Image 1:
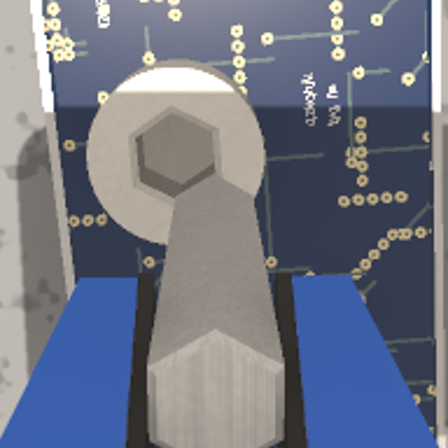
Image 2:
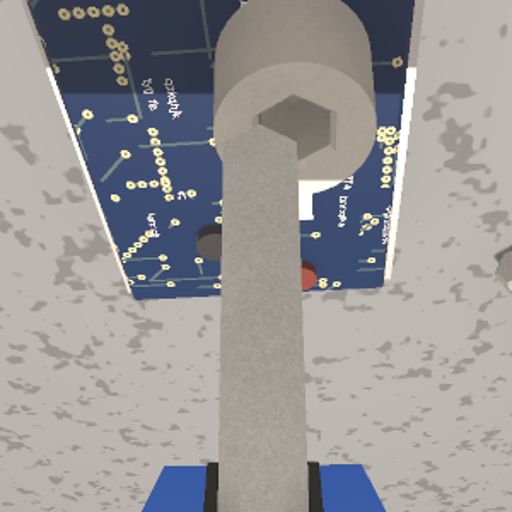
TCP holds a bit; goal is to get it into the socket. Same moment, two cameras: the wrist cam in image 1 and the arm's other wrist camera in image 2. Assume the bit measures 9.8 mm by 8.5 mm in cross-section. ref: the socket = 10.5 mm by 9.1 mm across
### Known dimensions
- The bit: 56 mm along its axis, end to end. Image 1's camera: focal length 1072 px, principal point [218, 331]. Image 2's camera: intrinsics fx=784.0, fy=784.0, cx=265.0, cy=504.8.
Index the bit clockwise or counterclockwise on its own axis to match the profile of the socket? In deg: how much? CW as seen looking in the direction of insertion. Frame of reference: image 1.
Counterclockwise, 4°

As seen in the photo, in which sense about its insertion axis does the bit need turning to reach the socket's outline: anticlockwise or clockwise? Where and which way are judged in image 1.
anticlockwise

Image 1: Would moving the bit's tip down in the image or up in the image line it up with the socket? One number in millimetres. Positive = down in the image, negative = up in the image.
-5.1

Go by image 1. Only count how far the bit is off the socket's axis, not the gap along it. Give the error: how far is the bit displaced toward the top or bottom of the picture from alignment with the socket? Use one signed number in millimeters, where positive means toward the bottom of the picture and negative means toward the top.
+5.1 mm
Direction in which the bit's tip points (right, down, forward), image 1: [-0.01, -0.31, 0.95]
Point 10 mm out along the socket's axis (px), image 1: [172, 172]

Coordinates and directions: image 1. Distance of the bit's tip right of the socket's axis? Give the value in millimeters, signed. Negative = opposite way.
+4.5

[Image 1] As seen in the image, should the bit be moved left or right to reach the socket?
Left
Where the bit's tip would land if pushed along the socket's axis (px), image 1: [214, 201]
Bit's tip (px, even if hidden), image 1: [214, 216]
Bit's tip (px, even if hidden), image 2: [260, 155]
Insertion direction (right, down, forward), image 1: [-0.01, -0.31, 0.95]
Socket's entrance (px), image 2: [294, 135]
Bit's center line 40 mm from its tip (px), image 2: [262, 459]
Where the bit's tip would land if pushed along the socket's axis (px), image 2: [259, 101]
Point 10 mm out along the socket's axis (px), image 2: [296, 195]
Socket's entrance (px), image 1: [175, 158]
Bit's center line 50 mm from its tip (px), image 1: [215, 372]

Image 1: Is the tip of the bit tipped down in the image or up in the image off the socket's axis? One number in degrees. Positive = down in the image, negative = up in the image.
0
